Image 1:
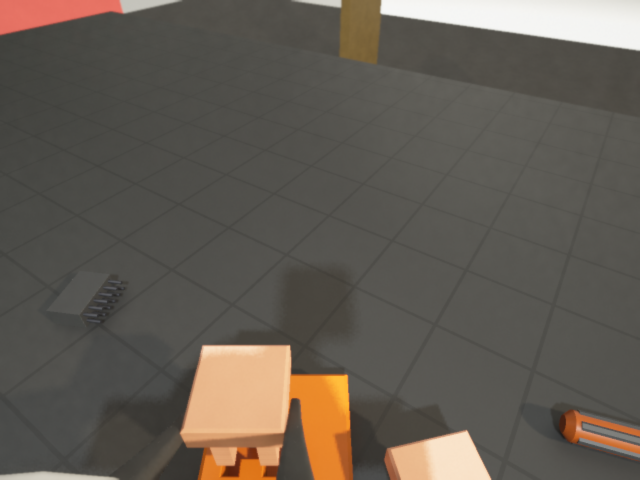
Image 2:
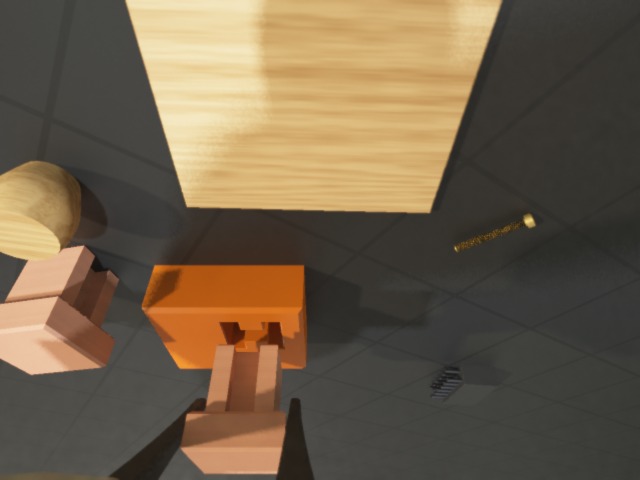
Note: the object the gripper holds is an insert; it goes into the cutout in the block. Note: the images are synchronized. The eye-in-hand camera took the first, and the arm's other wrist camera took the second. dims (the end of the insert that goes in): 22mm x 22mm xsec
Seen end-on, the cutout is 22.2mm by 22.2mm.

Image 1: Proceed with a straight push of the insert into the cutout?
Yes. It's lined up and straight, so slide it straight in.
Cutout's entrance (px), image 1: (253, 445)
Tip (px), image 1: (251, 435)
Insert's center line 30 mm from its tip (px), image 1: (241, 394)
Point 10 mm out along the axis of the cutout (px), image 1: (251, 433)
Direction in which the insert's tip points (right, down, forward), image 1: [0.00, 0.76, 0.65]
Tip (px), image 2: (251, 356)
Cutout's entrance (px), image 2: (253, 336)
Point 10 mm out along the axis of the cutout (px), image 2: (250, 360)
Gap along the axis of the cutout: 8.4 mm
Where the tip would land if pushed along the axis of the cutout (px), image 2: (253, 336)
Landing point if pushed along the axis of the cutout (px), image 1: (253, 445)
